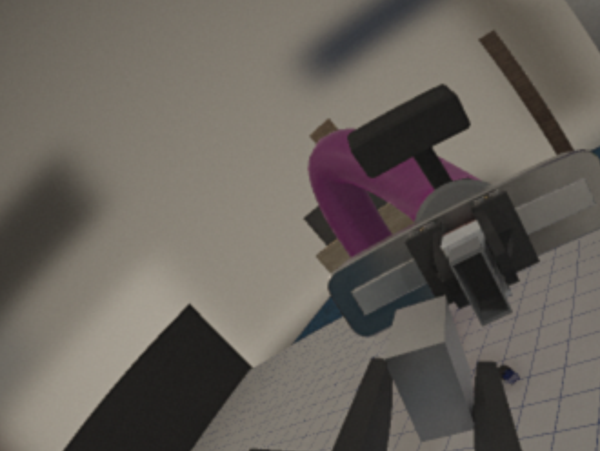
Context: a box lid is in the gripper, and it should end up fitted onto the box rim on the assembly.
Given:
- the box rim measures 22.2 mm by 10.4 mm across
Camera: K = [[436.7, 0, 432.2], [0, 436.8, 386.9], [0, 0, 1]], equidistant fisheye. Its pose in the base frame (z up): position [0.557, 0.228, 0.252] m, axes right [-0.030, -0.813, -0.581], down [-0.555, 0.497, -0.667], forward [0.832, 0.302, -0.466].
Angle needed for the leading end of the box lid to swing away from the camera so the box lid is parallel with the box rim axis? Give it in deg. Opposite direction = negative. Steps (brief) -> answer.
If it were straight, the box lid would be seen about 21° from end-on
It's seen about 27° from end-on
Its back end leans 27 - 21 = 6° away from the camera, so its leading end points towards the camera
Final answer: +6

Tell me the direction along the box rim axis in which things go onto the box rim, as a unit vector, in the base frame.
[0.99, 0.00, -0.14]

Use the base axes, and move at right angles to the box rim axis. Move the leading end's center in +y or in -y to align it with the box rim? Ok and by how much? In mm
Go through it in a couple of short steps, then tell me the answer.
Move right ≈ 14.1 mm, along [-0.08, -0.83, -0.55]
Move away from the camera ≈ -16.2 mm, along [-0.12, 0.56, -0.82]
y: 14.1 × -0.83 + -16.2 × 0.56 = -20.8 mm
Final answer: -y, 20.8 mm

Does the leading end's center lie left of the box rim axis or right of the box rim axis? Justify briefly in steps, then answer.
Leading end at (435, 341), box rim at (481, 287)
Gap along the axis ≈ 1.7 mm
Pushed straight on, it lands at (435, 339)
Its miss has a component of 46.9 px left
Scale that way ≈ 3.32 px/mm
Offset = 46.9 / 3.32 = 14.1 mm
Final answer: left

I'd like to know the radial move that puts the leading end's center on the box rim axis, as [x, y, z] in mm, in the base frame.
[0.8, -20.8, 5.6]

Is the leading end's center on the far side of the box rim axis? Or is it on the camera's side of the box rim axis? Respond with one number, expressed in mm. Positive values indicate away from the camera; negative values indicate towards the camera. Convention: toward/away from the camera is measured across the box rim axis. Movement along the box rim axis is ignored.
+16.2

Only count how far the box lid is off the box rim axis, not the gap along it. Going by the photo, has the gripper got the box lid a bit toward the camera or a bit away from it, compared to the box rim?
A bit away from the camera, 16.2 mm.

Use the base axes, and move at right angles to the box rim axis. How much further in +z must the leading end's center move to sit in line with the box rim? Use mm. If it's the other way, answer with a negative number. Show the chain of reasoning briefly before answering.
Move right ≈ 14.1 mm, along [-0.08, -0.83, -0.55]
Move away from the camera ≈ -16.2 mm, along [-0.12, 0.56, -0.82]
z: 14.1 × -0.55 + -16.2 × -0.82 = 5.5 mm
Final answer: +5.5

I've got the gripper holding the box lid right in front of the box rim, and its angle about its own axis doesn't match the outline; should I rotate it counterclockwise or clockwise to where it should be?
Rotate it 10° counterclockwise.

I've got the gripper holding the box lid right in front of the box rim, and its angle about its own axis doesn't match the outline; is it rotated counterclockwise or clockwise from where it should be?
It's rotated 10° clockwise from where it should be.

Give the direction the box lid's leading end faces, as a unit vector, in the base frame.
[1.00, -0.04, -0.04]

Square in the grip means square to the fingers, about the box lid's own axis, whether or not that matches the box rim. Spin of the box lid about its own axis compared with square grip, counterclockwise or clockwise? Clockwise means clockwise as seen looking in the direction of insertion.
counterclockwise

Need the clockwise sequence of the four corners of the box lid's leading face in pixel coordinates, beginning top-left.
(396, 309), (445, 295), (471, 370), (425, 382)

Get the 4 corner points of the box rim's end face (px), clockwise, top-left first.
(448, 262), (480, 247), (513, 312), (482, 326)

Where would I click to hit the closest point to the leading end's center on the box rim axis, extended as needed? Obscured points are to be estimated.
(481, 289)
